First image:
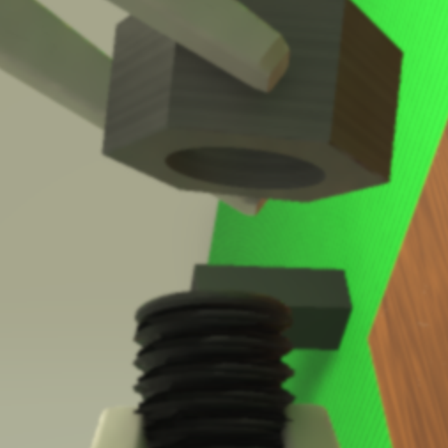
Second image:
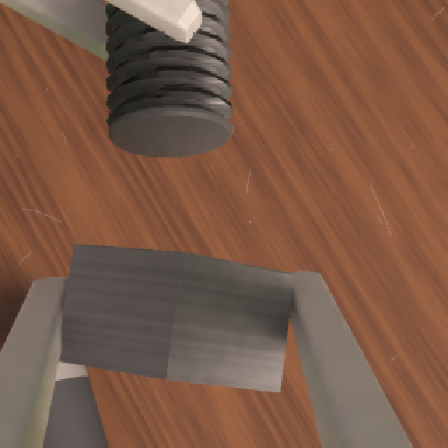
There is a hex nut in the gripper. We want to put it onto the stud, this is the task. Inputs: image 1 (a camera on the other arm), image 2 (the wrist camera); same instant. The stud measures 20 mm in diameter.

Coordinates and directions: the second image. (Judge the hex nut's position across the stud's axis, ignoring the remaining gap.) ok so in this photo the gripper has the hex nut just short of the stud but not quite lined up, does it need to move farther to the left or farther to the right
farther to the left

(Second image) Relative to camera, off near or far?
Far

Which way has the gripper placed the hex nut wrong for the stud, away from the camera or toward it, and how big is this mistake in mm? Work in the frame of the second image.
Away from the camera, 4.4 mm.

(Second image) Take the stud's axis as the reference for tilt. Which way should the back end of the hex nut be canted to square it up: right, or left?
It should be canted right.

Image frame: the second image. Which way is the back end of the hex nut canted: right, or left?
It's canted left.

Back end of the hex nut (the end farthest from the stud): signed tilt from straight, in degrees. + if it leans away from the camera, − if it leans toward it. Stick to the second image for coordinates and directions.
7°

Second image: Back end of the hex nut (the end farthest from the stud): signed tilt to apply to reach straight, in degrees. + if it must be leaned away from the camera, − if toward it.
-7°

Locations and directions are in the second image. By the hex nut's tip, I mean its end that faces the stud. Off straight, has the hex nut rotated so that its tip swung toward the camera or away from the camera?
Toward the camera
